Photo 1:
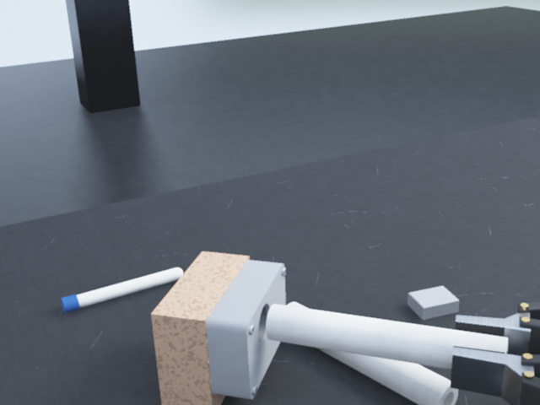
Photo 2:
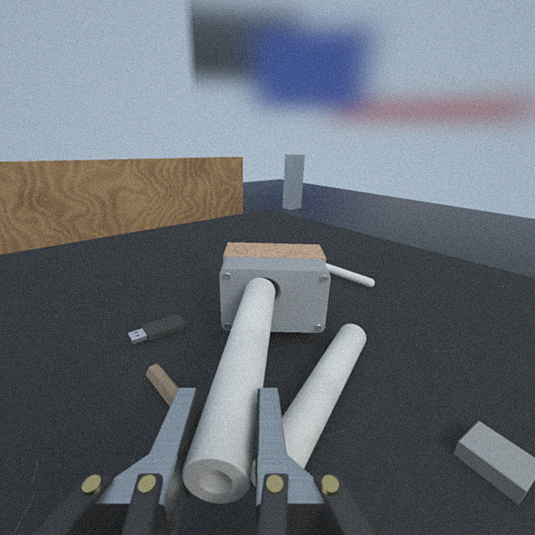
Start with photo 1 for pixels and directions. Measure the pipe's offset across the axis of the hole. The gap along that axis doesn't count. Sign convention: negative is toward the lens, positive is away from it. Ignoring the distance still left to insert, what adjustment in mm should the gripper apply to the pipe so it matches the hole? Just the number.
4.6
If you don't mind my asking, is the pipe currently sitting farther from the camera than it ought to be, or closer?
closer
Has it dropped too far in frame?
No
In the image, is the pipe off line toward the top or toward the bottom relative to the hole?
Toward the top
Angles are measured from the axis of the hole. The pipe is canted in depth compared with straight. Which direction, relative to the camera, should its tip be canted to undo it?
Toward the camera
